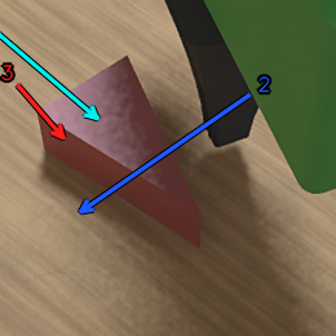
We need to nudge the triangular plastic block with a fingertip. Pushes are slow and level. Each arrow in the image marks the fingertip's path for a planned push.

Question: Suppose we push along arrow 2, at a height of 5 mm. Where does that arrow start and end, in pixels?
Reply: From (248, 95) to (81, 211)

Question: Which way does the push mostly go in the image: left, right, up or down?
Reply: left

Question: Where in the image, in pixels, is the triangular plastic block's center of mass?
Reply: (122, 143)

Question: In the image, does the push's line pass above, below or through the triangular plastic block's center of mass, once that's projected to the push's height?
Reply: Below it

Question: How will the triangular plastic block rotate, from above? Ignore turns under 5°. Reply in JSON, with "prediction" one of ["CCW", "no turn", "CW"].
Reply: {"prediction": "CW"}
